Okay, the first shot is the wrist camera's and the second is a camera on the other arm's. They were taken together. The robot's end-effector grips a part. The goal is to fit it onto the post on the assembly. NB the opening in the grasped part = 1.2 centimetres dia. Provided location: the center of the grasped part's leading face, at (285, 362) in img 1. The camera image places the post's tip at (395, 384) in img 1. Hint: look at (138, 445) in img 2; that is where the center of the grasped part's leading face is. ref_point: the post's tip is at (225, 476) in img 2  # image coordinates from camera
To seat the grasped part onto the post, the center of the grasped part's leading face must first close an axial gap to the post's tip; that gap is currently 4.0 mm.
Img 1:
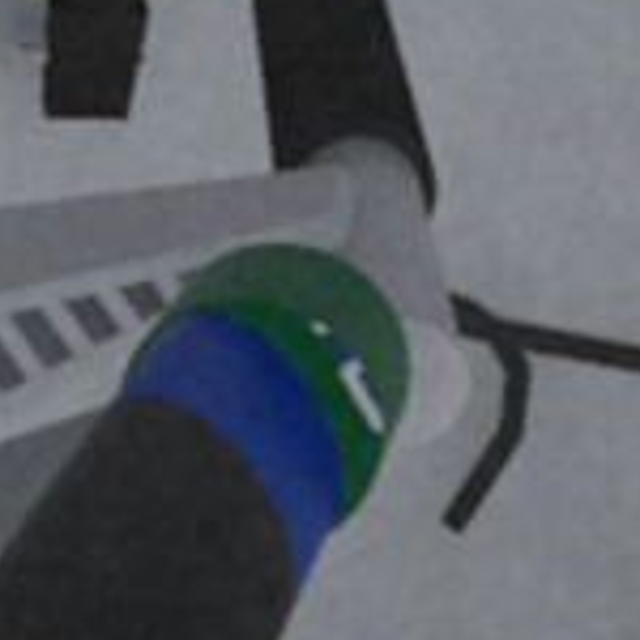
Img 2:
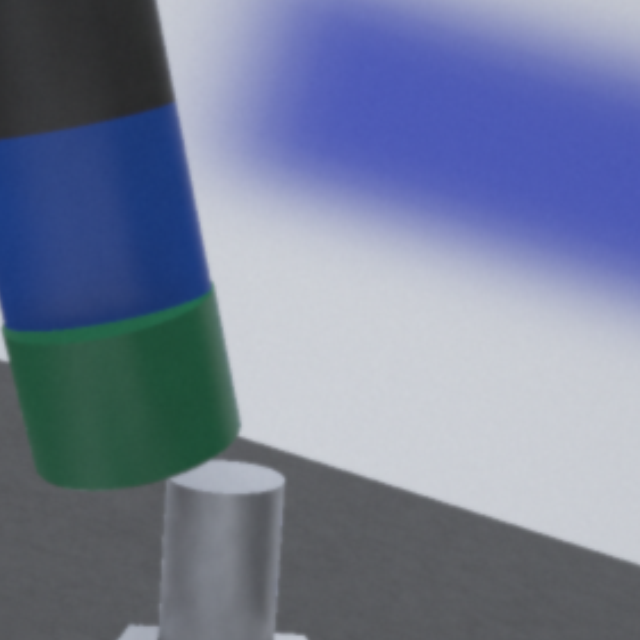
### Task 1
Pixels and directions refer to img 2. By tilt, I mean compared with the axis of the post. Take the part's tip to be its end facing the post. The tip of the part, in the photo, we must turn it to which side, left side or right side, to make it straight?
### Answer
left

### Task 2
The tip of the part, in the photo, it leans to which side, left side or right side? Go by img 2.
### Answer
right

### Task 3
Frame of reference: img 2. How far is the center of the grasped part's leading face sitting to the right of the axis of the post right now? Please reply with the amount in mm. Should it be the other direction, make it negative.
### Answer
-8.5

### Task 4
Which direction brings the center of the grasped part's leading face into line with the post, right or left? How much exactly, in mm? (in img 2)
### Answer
Right, 8.5 mm

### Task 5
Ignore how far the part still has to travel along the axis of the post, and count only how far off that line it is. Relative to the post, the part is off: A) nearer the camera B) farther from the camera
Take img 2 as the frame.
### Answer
A

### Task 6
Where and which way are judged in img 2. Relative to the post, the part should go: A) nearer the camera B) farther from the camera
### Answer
B

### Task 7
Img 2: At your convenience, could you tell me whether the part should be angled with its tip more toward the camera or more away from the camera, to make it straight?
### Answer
Toward

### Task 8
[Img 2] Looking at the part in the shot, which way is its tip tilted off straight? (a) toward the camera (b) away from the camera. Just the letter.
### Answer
b
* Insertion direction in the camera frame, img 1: [0.00, -0.37, 0.93]
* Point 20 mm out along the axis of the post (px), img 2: (237, 273)
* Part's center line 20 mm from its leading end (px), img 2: (93, 239)
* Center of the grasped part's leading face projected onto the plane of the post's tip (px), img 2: (136, 487)
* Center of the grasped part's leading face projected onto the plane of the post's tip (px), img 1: (282, 338)

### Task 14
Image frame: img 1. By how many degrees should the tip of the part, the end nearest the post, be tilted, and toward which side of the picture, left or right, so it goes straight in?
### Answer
13° to the left

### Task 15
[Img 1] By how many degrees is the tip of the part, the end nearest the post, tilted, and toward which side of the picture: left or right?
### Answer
13° to the right

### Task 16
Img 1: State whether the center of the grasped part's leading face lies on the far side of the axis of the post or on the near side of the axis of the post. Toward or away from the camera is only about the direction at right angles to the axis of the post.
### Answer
Near side

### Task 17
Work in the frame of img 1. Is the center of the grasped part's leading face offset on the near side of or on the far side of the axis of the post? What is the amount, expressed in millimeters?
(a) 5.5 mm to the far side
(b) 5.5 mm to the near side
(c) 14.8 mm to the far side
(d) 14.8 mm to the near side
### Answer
b
